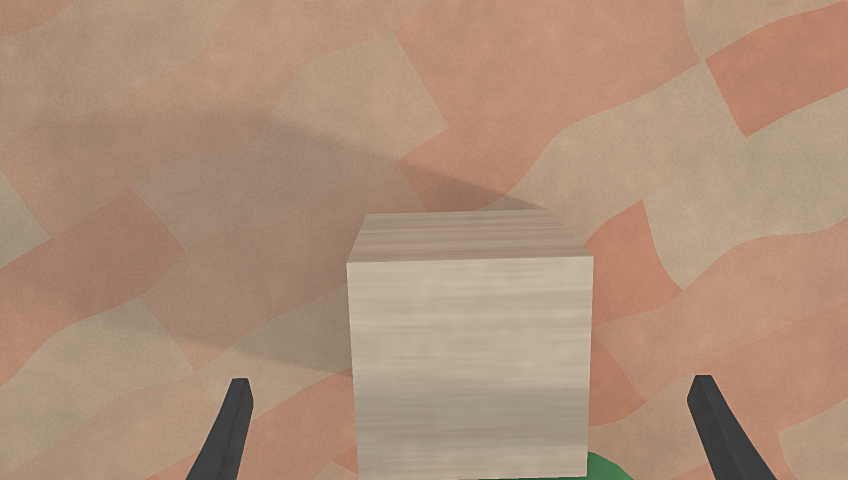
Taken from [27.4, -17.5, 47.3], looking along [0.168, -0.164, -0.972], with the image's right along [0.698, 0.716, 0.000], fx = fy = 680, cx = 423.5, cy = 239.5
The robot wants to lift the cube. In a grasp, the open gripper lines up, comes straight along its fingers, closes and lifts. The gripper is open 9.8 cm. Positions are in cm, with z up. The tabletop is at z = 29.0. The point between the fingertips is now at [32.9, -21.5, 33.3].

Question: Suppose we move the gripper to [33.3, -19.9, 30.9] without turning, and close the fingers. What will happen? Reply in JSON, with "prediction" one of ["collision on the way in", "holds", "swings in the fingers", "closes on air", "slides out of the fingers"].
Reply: {"prediction": "holds"}
